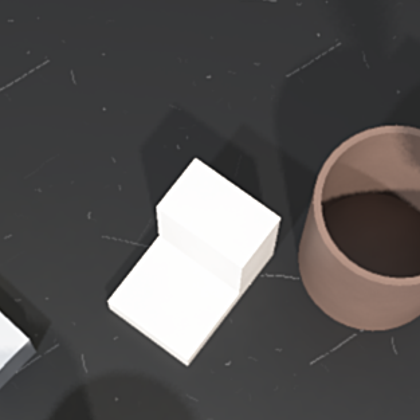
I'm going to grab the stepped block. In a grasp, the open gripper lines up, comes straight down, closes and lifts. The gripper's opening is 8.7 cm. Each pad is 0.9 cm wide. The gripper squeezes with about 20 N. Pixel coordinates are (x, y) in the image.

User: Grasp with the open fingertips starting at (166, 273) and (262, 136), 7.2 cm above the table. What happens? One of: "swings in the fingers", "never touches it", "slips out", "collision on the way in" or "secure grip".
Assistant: never touches it
